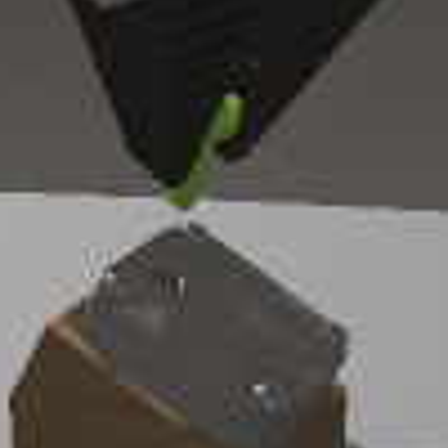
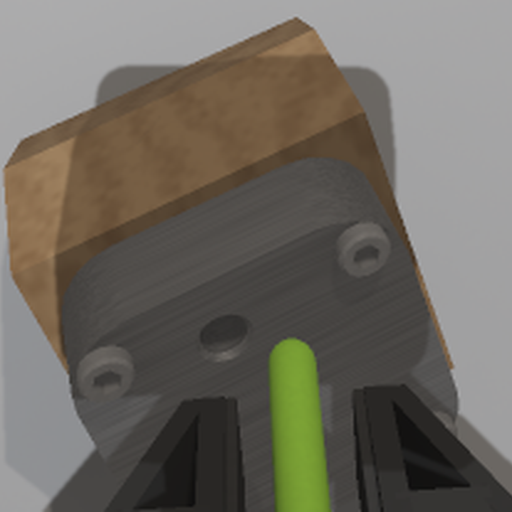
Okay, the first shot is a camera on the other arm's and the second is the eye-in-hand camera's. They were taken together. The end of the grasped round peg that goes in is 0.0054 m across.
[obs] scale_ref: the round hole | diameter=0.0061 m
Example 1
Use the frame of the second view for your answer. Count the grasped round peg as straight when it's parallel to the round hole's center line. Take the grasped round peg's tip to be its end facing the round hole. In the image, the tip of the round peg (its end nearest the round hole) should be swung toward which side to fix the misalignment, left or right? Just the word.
left
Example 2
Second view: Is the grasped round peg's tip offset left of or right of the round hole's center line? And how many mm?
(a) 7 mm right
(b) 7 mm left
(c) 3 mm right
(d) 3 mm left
a
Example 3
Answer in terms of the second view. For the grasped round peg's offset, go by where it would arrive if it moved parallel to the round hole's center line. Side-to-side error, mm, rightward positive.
7 mm
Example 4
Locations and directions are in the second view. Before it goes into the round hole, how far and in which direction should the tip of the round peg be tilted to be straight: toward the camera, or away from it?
4.3° toward the camera
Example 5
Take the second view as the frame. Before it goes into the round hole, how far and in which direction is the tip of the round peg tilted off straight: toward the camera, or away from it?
4.3° away from the camera
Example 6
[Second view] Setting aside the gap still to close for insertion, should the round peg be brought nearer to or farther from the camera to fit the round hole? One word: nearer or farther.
farther
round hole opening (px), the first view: (168, 277)
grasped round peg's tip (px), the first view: (180, 208)
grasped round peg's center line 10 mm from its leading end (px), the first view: (191, 172)
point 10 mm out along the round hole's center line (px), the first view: (188, 241)
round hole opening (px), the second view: (225, 338)
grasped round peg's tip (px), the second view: (290, 346)
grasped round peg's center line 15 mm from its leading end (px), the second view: (299, 470)
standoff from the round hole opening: 11 mm
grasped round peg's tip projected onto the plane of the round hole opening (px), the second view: (264, 274)
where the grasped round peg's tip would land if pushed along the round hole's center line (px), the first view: (159, 247)
